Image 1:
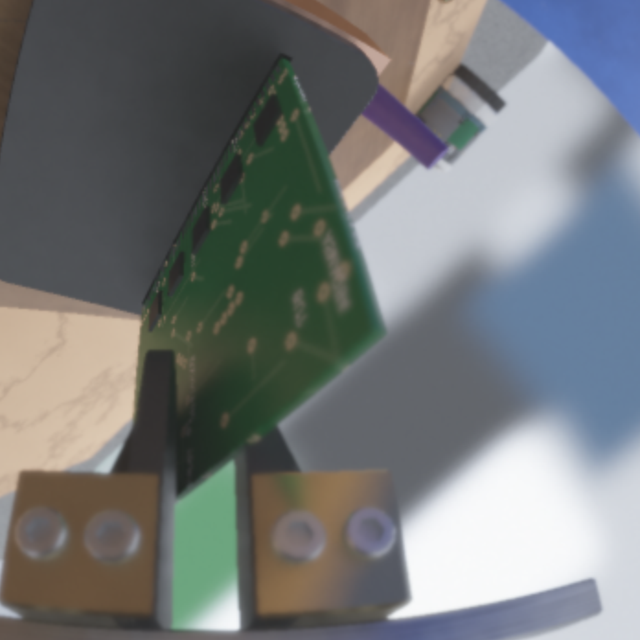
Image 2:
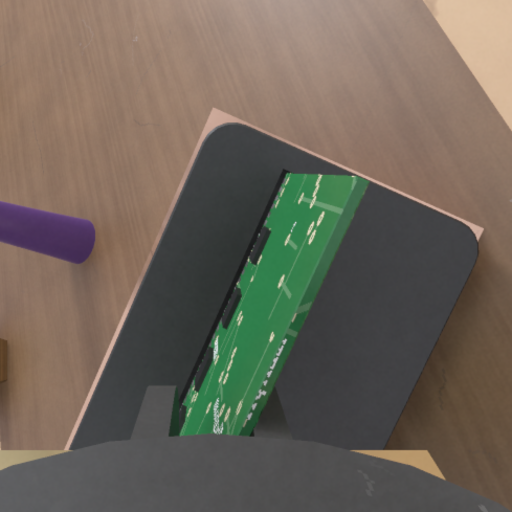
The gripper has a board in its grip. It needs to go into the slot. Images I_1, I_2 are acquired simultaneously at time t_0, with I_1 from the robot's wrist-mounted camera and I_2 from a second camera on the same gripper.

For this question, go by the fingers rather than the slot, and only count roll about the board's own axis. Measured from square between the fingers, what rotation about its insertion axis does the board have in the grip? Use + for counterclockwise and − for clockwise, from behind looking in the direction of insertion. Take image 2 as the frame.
-24°
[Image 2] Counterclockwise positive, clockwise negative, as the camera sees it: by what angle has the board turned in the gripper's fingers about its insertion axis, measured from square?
-24°
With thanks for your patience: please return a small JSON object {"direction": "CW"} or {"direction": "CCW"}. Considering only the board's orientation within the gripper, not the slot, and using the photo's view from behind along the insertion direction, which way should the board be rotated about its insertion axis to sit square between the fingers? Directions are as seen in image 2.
{"direction": "CCW"}
